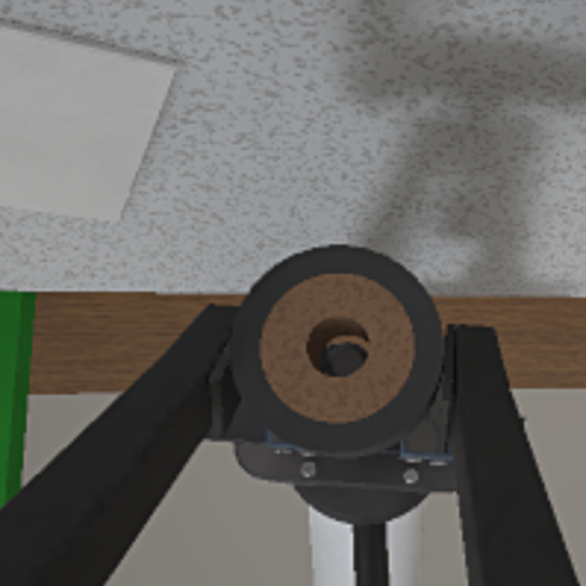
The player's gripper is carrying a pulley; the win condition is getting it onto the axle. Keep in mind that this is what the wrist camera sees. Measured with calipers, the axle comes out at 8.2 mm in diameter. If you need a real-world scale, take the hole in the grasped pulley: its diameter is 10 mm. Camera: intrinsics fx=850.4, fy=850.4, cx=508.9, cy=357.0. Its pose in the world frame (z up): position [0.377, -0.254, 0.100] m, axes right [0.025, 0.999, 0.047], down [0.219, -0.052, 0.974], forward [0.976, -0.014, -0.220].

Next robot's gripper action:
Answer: It's lined up and straight, so slide it straight on.

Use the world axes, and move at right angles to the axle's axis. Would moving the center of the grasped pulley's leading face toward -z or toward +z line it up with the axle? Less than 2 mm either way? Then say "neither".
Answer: neither

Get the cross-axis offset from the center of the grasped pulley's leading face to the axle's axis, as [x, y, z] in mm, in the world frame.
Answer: [0.0, -0.1, 0.1]

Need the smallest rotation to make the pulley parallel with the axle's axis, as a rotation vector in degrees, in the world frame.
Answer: [0, 0, 0]
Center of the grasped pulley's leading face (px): (347, 362)
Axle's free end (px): (347, 363)
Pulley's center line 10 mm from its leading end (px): (342, 352)
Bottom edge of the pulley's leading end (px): (344, 458)
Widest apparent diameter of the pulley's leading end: 193 px
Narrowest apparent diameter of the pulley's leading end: 186 px
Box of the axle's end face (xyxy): [331, 348, 363, 378]
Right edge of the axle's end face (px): (363, 363)
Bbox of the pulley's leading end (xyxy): [250, 270, 443, 457]
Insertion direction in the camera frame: [-0.09, 0.17, 0.98]
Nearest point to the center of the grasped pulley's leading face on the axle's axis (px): (347, 363)
